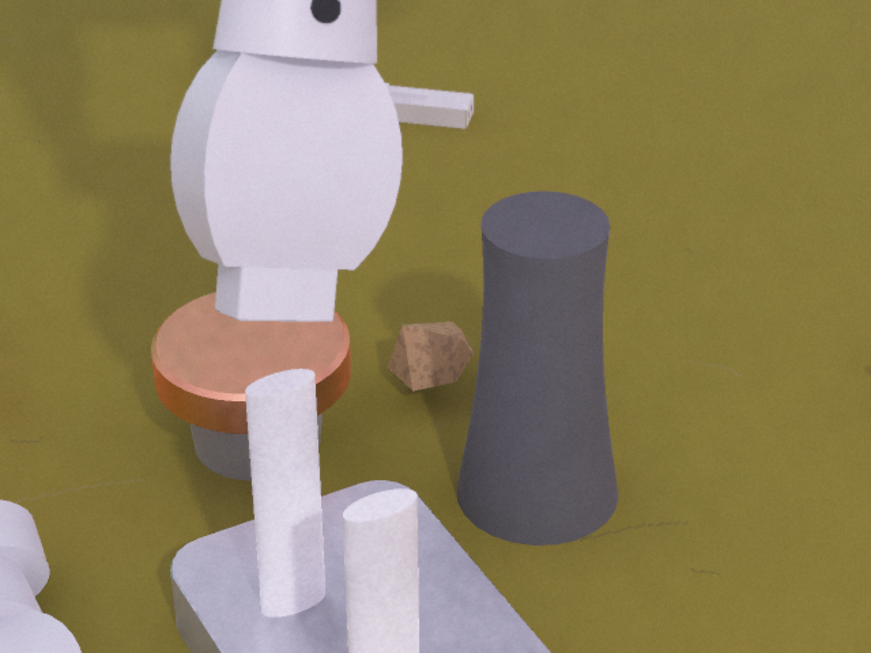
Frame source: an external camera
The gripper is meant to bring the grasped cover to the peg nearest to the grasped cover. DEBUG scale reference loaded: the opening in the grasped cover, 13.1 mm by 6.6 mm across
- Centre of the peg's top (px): (280, 382)
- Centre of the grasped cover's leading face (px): (273, 316)
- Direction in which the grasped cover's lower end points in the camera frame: [-0.10, 0.98, 0.15]
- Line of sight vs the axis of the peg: 54.1°
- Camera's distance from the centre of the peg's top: 32.1 cm
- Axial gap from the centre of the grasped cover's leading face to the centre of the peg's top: 14.1 mm
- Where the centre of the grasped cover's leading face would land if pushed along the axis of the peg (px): (278, 389)
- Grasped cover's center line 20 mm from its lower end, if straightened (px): (267, 206)
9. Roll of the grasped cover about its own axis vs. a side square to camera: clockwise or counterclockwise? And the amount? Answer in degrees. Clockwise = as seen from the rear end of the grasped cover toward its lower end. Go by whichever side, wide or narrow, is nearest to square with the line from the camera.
24.4° counterclockwise
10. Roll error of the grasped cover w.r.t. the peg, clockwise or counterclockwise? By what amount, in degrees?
1.4° clockwise
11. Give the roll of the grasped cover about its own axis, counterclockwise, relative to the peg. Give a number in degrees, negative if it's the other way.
-1.4
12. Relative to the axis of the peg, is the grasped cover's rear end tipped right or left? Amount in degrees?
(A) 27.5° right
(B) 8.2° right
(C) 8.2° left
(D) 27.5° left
B
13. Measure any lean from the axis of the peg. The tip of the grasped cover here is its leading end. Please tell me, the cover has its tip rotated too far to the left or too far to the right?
Too far to the left.
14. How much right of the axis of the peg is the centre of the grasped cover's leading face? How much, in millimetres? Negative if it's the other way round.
-0.3
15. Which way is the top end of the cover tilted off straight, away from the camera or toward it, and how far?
Away from the camera, 25.2 degrees
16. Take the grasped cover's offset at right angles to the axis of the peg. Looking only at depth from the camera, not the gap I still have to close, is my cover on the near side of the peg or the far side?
It's on the near side.
